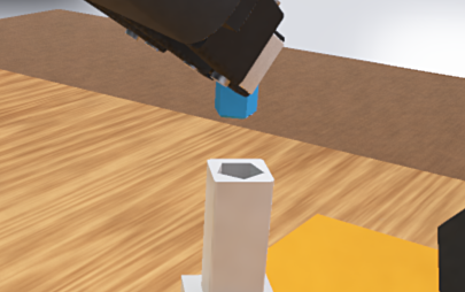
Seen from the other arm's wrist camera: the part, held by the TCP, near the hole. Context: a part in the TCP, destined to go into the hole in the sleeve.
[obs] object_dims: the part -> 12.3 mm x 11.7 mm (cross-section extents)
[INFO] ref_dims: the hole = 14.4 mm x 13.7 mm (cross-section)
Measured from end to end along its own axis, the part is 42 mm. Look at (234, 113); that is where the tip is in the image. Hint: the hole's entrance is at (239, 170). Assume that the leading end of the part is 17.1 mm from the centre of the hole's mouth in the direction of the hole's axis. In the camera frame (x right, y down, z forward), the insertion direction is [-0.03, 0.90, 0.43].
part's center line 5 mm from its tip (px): (235, 96)
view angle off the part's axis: 73 degrees
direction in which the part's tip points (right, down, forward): [-0.03, 0.90, 0.43]
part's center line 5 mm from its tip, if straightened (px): (235, 96)
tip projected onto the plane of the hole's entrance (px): (230, 169)

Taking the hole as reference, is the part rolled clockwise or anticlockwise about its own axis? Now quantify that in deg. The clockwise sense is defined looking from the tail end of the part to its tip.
anticlockwise, 20 degrees

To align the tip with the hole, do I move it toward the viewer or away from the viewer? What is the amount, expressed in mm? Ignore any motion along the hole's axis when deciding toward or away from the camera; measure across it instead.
toward, 0.3 mm

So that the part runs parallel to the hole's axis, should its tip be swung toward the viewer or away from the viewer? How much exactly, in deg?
0 degrees

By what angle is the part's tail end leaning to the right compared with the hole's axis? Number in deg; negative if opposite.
0
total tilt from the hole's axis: 0 degrees
